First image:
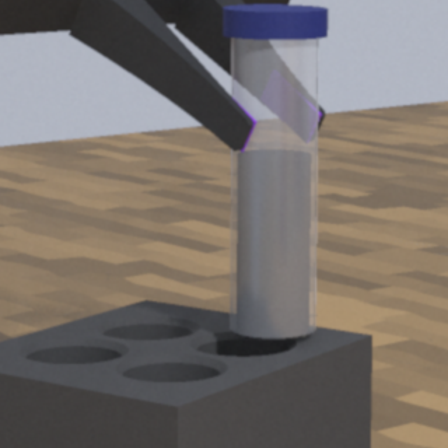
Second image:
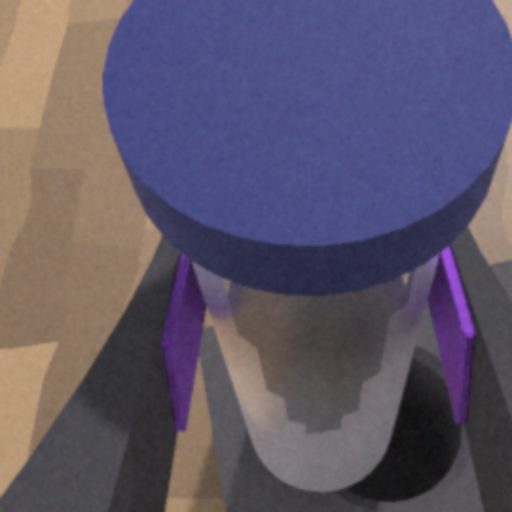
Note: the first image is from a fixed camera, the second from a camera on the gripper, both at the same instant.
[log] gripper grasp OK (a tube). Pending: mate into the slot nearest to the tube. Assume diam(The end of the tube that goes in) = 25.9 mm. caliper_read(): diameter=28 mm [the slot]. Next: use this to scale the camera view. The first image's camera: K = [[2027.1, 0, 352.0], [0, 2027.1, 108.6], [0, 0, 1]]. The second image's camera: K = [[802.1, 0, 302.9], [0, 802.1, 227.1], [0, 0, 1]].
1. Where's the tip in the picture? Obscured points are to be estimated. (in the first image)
(272, 331)
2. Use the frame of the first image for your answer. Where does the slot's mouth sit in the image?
(243, 343)
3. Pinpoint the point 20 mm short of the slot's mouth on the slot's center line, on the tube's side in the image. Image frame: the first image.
(243, 277)
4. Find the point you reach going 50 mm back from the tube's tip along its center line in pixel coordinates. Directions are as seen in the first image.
(274, 167)
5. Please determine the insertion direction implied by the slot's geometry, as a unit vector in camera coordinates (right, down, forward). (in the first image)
[-0.01, 0.99, 0.12]
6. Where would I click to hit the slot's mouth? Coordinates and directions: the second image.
(386, 420)
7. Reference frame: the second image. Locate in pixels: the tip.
(320, 419)
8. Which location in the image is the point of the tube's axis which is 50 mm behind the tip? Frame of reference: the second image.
(317, 311)
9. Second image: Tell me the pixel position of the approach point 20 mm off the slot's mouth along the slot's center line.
(394, 387)
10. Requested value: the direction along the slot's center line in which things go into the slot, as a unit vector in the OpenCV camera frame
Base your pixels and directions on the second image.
[0.03, 0.48, 0.88]
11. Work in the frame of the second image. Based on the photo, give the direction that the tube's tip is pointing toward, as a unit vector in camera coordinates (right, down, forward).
[0.03, 0.48, 0.88]
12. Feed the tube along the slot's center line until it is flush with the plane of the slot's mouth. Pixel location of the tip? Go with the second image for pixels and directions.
(320, 421)
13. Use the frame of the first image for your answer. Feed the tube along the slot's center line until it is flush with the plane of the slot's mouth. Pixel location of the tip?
(272, 337)
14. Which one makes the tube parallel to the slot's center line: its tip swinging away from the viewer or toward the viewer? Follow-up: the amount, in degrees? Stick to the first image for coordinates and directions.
0°
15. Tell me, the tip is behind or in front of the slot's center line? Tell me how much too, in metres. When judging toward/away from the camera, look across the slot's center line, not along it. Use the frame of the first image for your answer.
Behind, 0.008 m
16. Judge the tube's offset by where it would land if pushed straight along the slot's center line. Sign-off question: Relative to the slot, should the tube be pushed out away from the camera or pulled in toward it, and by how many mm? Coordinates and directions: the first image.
In toward the camera, 8 mm
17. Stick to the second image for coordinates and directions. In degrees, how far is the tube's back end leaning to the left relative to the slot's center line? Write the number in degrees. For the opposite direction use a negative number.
0
